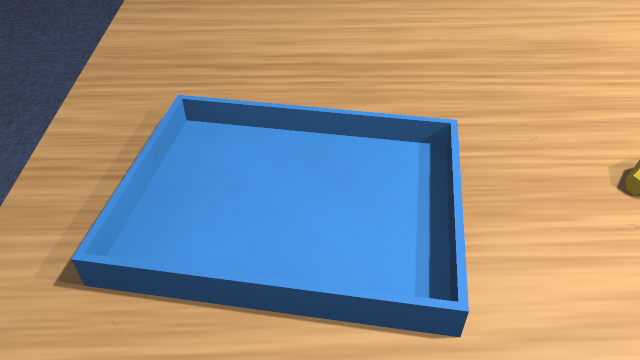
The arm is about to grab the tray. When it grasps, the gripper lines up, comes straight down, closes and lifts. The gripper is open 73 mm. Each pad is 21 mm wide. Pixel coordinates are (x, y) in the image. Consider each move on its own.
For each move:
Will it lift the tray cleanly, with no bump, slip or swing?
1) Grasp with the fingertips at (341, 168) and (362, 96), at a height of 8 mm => Yes
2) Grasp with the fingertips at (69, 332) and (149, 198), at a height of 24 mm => No
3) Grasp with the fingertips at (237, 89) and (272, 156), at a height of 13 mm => Yes
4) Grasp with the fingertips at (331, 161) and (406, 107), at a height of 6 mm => Yes
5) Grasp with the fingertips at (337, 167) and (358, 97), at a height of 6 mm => Yes
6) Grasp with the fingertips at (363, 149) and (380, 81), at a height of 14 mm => Yes
